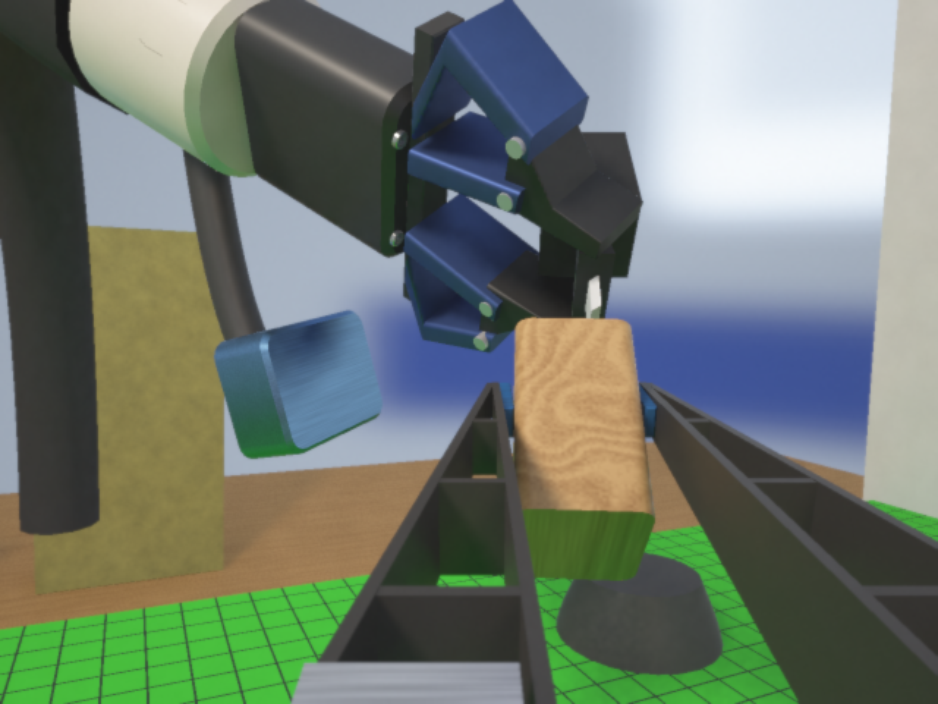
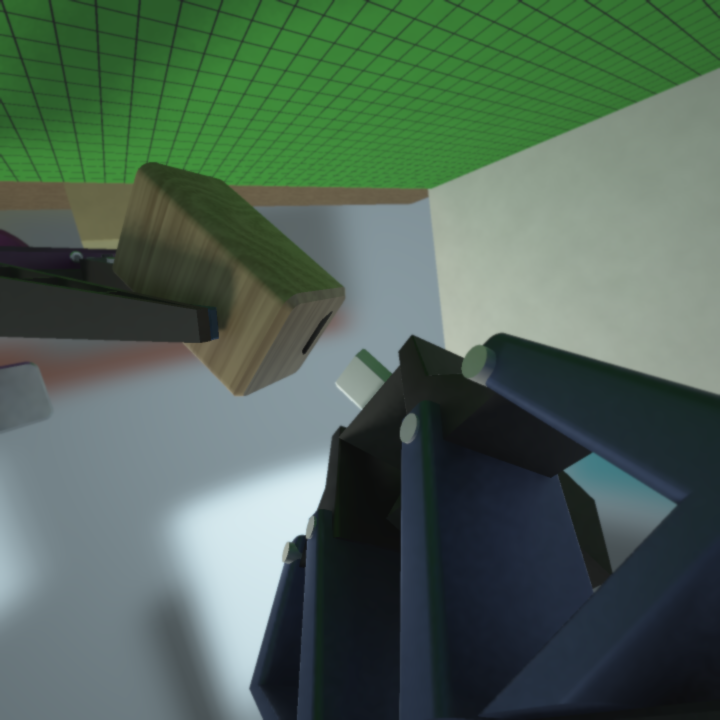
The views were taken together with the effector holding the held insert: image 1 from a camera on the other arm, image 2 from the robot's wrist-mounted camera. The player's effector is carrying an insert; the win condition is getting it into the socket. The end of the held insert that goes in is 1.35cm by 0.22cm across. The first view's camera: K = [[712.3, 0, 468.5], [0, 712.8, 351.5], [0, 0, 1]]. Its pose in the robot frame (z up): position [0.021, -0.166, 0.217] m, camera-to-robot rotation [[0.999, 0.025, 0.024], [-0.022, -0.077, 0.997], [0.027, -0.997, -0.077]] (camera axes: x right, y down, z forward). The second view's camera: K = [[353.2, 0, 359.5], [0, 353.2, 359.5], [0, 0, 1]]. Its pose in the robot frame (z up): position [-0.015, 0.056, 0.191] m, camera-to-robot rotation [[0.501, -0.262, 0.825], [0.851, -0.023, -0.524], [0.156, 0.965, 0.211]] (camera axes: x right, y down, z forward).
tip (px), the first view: (593, 323)
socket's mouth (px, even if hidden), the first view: (597, 363)
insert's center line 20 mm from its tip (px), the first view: (589, 266)
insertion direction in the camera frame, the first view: [-0.05, 0.77, -0.64]
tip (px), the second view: (347, 367)
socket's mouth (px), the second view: (315, 334)
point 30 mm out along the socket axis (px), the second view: (403, 416)
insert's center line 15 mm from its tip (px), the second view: (391, 409)
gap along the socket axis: 11.8 mm
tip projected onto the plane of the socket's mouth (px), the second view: (313, 336)
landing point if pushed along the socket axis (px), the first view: (597, 361)
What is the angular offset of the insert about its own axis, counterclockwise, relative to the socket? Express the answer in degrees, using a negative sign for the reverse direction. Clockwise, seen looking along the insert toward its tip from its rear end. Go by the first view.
0
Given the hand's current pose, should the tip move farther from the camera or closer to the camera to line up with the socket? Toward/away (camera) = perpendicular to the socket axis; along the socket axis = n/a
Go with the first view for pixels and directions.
farther
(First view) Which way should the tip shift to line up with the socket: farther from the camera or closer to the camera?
farther
